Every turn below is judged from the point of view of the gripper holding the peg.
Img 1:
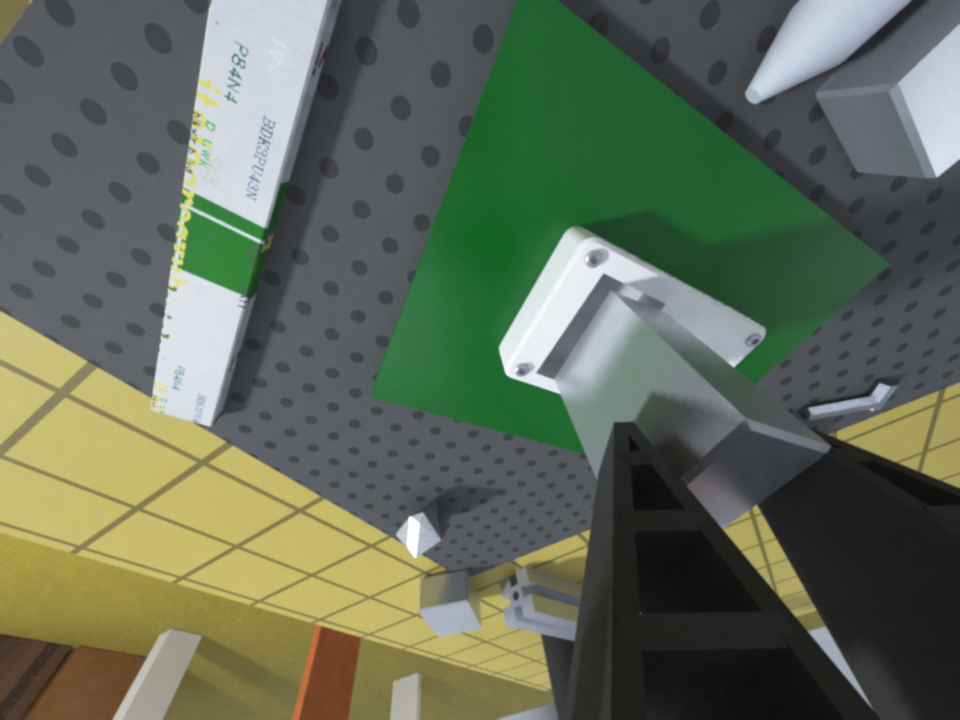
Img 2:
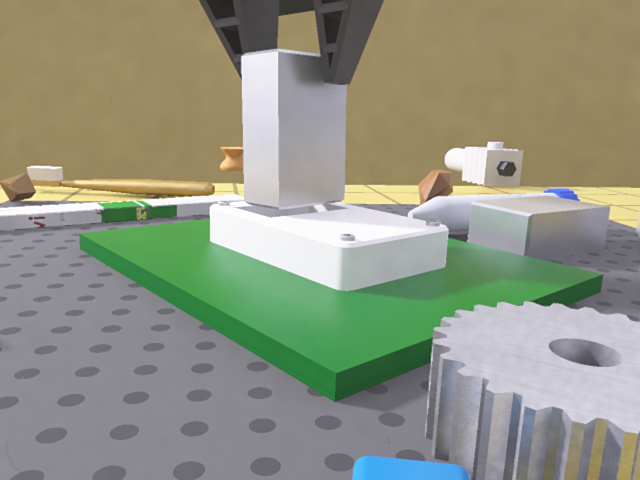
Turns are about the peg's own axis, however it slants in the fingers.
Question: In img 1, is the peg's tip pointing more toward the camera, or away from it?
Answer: Away
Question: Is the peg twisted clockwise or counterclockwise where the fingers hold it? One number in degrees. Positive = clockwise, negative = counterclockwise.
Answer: 22.4
